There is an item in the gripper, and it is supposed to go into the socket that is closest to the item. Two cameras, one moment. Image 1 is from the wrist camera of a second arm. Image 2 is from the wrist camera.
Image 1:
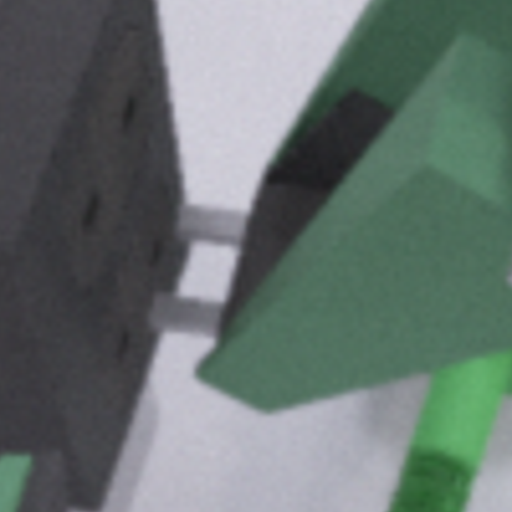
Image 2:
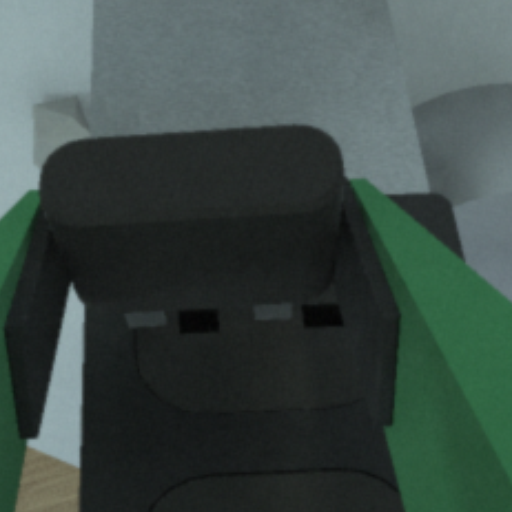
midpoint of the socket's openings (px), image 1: (139, 300)
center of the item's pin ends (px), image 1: (165, 265)
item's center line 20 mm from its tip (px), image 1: (259, 278)
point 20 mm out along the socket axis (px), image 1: (234, 321)
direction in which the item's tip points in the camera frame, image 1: [-0.97, -0.16, 0.16]
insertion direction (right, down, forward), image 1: [-0.97, -0.23, 0.12]
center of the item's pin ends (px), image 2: (209, 313)
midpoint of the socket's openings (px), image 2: (260, 318)
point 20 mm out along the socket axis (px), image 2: (264, 256)
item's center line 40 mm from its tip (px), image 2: (192, 188)
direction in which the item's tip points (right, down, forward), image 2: [0.07, 0.50, 0.86]
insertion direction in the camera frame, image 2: [0.02, 0.57, 0.82]
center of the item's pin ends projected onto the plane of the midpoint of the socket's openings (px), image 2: (209, 321)
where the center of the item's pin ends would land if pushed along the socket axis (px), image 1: (152, 262)

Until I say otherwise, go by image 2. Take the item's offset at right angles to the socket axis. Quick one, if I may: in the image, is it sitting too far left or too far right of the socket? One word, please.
left

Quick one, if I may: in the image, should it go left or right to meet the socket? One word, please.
right

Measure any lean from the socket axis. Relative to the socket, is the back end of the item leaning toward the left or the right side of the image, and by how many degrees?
Toward the left side, 3 degrees

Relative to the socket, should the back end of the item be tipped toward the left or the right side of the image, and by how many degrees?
Toward the right side, 3 degrees

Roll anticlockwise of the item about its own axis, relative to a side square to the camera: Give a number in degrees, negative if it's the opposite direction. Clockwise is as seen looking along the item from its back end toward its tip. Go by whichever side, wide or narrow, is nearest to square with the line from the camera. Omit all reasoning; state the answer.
-5

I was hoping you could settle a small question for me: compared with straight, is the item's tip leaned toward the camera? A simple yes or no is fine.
No

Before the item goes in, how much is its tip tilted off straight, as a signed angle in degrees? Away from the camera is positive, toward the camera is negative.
+4°

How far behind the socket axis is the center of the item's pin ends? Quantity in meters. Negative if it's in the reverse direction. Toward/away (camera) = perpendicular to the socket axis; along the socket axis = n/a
-0.001

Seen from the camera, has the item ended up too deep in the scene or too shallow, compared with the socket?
Too shallow

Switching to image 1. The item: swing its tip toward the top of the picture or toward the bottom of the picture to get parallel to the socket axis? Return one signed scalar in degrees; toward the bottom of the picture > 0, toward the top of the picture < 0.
-5

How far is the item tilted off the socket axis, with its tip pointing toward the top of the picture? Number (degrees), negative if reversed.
-5
